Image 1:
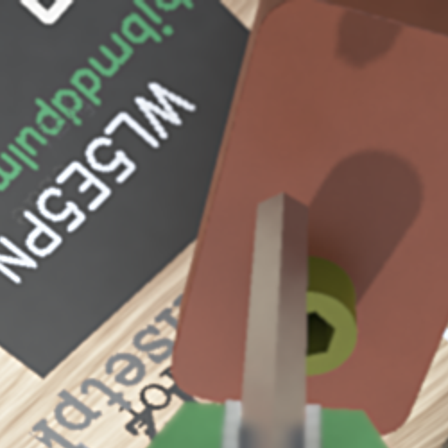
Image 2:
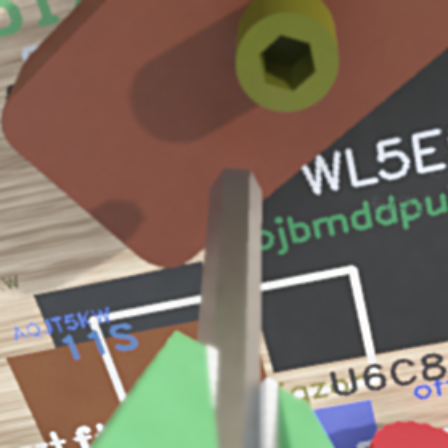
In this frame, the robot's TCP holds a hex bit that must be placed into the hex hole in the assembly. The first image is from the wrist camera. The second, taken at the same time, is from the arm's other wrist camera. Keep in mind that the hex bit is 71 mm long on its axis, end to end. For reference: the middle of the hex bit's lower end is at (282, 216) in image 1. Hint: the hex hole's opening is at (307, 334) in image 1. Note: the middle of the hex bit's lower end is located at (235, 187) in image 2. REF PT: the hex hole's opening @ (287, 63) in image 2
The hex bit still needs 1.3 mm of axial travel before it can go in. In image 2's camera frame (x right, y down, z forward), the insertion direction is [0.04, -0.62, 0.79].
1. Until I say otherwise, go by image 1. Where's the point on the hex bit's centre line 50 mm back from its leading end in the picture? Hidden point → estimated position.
(272, 428)

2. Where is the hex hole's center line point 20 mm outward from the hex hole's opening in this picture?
(306, 412)

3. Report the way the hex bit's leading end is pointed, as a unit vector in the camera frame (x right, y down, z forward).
[0.04, -0.62, 0.79]

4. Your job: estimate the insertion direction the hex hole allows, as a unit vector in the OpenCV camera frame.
[0.04, -0.62, 0.79]

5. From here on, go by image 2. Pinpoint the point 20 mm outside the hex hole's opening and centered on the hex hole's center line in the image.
(289, 120)

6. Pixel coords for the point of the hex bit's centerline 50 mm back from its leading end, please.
(227, 376)

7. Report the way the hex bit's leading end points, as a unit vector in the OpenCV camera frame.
[0.04, -0.62, 0.79]

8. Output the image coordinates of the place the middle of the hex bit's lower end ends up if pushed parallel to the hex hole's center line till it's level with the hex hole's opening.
(236, 183)

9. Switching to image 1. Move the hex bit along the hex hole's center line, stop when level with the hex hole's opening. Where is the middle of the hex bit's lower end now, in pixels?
(282, 212)

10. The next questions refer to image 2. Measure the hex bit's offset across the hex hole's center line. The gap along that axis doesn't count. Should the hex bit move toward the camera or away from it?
toward

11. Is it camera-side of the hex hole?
No.

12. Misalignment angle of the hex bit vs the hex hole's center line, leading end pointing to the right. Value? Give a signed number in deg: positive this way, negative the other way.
0

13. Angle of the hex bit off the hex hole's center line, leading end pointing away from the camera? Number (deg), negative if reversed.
0

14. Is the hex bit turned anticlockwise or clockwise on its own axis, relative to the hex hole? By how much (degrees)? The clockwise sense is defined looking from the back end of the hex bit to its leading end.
anticlockwise, 13 degrees

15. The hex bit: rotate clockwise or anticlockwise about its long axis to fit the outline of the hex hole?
clockwise

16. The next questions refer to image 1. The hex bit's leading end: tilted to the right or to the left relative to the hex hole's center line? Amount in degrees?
0 degrees
